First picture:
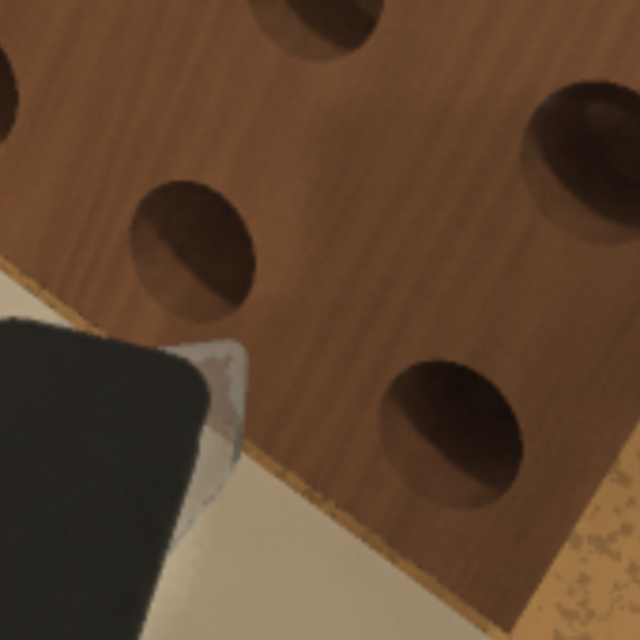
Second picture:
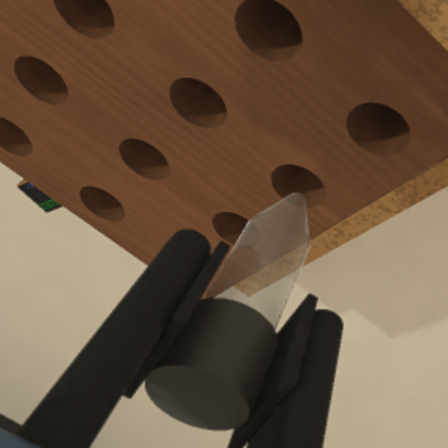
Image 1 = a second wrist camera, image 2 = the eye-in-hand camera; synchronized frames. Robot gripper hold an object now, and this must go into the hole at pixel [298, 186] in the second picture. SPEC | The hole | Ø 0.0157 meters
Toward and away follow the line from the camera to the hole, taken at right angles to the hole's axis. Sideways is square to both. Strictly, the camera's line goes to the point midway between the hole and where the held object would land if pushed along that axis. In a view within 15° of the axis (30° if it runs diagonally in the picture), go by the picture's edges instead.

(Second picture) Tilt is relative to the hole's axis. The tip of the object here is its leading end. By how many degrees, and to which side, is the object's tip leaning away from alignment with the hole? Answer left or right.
2 degrees, left

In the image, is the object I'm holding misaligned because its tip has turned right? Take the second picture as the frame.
No

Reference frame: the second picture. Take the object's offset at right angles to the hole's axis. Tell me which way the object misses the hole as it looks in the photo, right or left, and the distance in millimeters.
Right, 1.3 millimeters

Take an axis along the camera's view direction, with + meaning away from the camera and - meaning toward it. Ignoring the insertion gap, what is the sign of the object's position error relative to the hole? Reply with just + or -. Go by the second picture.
-

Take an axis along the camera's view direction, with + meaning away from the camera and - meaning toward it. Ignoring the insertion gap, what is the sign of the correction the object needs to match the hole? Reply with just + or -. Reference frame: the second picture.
+

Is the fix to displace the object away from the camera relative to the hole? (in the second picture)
Yes

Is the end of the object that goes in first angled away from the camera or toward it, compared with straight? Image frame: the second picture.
away

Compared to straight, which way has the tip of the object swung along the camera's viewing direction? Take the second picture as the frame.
Away from the camera

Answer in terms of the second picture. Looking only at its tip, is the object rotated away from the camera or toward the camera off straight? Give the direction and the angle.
Away from the camera, 7°
